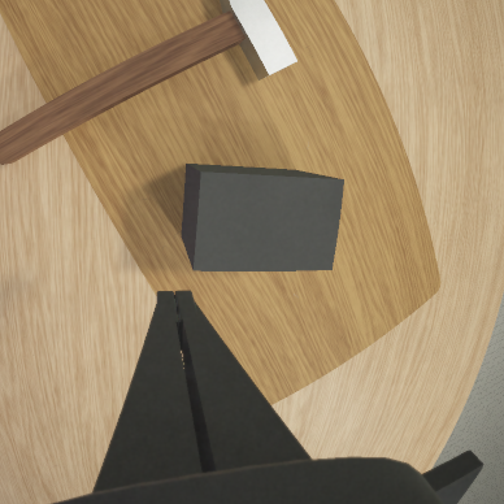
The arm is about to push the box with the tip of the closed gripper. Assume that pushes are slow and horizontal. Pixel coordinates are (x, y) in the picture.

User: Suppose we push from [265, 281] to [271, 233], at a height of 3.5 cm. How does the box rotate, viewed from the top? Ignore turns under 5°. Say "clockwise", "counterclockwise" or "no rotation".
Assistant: counterclockwise

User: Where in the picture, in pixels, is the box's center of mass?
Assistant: [254, 212]

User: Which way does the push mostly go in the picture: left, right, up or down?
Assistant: up
